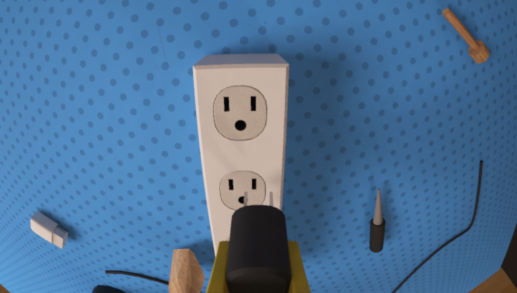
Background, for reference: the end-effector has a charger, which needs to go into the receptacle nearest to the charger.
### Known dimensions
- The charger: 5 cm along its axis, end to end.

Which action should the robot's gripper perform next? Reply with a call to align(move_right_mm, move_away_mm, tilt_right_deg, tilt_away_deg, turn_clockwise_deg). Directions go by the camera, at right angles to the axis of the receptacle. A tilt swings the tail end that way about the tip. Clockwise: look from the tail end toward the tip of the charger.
align(-8.3, 0.9, 3, -7, 0)
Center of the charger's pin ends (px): (258, 202)
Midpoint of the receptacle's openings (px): (242, 191)
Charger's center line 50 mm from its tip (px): (258, 289)
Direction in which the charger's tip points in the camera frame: [0.00, -0.55, 0.84]
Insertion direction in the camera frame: [-0.05, -0.45, 0.89]
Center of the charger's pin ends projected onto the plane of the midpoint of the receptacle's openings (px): (257, 190)
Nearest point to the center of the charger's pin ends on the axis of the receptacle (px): (242, 204)
